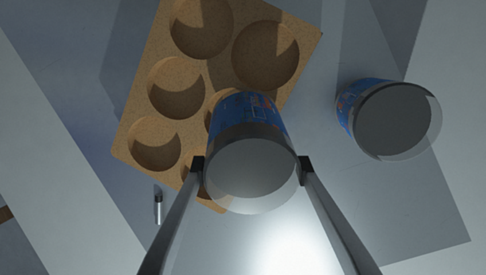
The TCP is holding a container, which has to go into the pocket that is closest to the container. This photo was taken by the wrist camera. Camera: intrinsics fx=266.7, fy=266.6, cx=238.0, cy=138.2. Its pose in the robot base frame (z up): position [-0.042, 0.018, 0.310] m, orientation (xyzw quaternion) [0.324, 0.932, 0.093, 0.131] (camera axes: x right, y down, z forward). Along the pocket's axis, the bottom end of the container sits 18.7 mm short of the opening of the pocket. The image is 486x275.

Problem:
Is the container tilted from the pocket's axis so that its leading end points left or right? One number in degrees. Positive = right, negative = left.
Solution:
-12
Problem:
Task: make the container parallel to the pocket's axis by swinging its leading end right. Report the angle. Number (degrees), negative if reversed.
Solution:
12
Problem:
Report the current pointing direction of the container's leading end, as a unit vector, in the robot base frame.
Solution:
[0.02, -0.30, -0.95]
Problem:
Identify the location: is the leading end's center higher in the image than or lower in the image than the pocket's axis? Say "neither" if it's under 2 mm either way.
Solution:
Higher
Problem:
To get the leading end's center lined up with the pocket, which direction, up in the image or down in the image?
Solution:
Down
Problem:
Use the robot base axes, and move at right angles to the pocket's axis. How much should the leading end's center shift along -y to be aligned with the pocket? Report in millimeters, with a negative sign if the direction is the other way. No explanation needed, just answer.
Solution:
5
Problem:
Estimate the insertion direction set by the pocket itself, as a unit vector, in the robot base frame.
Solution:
[0.00, 0.00, -1.00]
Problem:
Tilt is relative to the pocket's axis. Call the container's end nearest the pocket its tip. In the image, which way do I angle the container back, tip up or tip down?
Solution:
Tip down
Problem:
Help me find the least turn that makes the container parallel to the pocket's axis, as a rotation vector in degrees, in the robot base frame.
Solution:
[18, 1, 0]
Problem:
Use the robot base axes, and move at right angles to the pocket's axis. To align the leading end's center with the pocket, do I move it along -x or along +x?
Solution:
+x
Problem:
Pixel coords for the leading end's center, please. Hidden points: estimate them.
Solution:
(244, 118)
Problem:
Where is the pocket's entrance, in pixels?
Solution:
(233, 119)
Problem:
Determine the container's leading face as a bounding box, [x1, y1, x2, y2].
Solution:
[213, 88, 275, 146]
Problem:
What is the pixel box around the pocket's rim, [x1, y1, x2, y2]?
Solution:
[203, 87, 265, 149]
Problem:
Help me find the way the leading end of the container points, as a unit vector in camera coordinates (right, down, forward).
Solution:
[-0.03, -0.47, 0.88]
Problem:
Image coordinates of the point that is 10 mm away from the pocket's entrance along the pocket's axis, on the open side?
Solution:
(231, 121)
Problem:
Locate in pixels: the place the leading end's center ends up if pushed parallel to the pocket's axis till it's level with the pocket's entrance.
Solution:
(247, 115)
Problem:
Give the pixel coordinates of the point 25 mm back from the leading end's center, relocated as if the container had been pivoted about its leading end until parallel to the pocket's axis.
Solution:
(240, 124)
